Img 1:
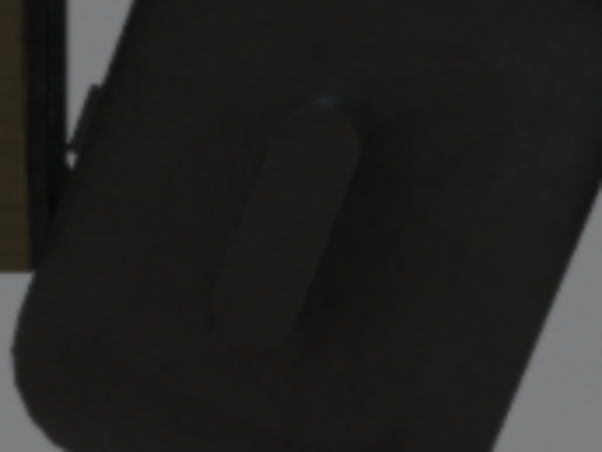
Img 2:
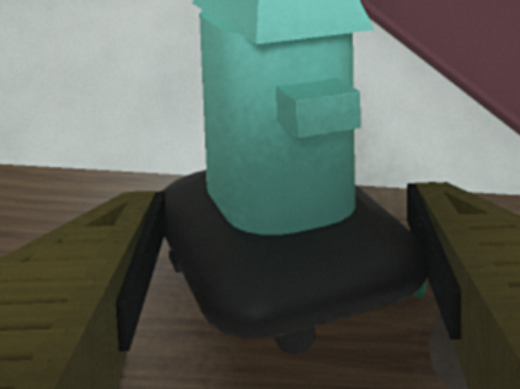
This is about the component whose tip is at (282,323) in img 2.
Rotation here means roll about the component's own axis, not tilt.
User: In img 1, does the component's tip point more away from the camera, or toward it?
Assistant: Toward

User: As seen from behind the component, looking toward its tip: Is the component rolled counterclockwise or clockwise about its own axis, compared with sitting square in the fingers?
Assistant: Counterclockwise

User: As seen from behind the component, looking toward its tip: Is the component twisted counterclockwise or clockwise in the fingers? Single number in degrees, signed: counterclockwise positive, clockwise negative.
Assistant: 21
